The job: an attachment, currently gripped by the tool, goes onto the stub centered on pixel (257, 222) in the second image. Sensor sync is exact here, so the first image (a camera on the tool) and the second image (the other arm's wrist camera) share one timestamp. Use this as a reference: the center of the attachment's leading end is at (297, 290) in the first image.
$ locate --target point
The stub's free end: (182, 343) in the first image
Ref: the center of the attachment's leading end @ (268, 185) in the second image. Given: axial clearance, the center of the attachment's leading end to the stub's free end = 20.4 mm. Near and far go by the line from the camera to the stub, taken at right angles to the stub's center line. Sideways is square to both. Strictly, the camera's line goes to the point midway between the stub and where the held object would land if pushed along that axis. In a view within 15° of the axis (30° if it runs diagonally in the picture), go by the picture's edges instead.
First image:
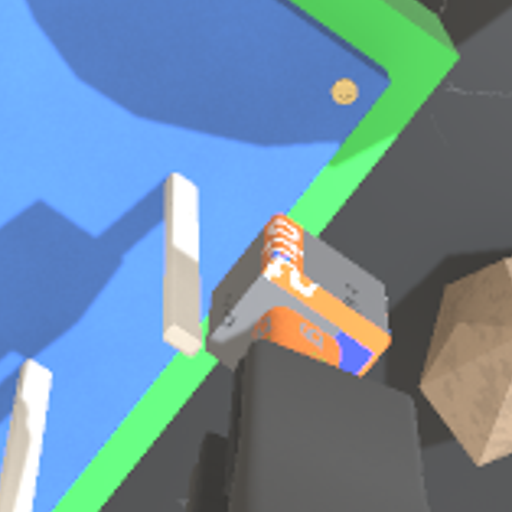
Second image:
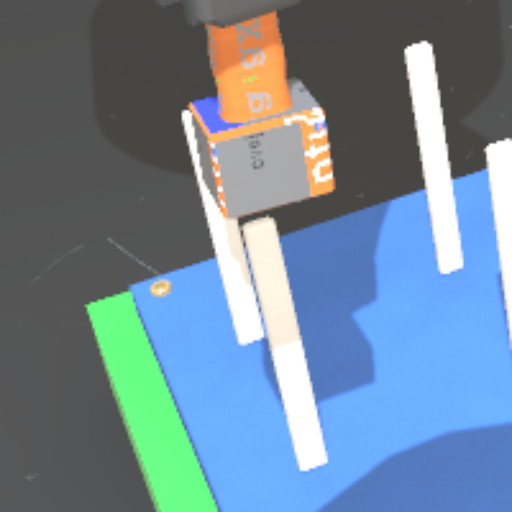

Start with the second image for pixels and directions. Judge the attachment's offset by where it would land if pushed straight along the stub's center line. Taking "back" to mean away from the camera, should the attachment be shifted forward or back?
back

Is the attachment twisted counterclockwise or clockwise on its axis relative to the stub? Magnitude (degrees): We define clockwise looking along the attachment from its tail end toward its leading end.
0°

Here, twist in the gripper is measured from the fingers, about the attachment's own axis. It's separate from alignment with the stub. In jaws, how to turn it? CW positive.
-14°

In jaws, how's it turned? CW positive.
+14°

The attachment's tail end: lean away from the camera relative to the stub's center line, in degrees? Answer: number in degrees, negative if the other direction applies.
4

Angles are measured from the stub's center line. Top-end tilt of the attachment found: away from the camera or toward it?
The top end is tilted 4° away from the camera.

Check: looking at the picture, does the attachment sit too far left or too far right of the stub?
Too far right

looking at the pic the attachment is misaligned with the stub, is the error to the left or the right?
to the right

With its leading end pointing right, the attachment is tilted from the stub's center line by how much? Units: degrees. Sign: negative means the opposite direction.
-3

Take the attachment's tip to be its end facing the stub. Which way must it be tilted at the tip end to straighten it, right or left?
right
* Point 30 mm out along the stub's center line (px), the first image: (183, 470)
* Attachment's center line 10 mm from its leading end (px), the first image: (297, 332)
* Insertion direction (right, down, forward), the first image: [-0.07, -0.21, 0.97]
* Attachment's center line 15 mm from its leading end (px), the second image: (253, 93)
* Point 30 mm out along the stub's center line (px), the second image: (221, 63)
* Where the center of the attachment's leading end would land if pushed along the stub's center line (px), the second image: (292, 294)
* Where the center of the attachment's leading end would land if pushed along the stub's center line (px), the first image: (286, 220)

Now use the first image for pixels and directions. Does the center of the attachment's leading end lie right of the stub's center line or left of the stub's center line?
Right

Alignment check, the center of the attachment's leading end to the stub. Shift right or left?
Left
